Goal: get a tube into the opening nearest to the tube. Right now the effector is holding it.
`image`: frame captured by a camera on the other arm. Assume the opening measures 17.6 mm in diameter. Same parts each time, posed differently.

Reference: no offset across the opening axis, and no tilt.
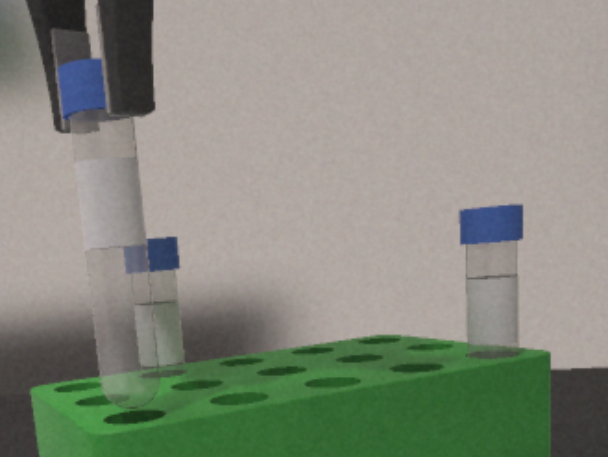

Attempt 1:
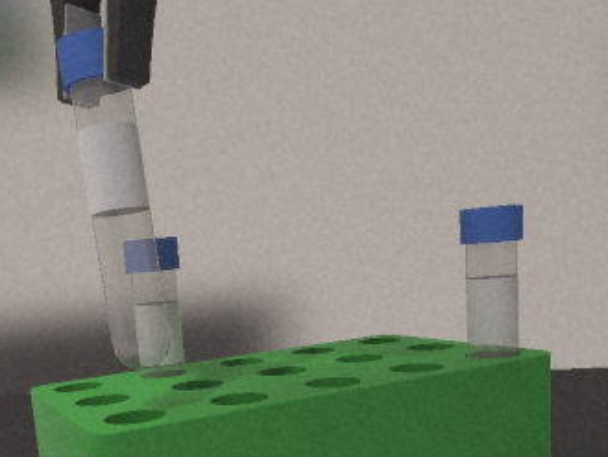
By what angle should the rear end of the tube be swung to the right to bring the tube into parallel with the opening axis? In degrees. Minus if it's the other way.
3.1

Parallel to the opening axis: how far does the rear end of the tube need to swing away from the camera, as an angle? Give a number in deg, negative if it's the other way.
-3.5
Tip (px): (146, 368)
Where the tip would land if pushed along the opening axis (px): (150, 410)
